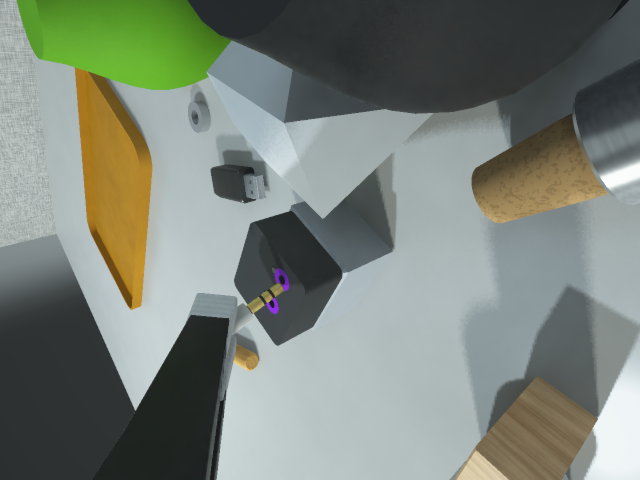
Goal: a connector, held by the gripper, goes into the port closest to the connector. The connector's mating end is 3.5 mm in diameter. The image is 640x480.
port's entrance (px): (281, 279)
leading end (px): (281, 285)
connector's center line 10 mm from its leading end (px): (258, 303)
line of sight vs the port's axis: 59°
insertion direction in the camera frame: [0.74, -0.28, 0.61]
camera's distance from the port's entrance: 14.4 cm
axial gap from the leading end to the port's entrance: 1.7 mm
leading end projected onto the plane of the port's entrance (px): (285, 284)
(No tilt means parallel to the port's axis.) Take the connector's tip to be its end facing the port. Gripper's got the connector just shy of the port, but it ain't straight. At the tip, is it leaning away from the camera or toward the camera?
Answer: Toward
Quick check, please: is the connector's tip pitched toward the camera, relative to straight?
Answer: Yes
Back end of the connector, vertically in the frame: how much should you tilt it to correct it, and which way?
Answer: 13°, up
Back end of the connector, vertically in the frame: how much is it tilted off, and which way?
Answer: 13°, down
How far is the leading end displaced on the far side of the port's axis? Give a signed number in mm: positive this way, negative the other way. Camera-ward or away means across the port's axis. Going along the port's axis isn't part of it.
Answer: -1.3
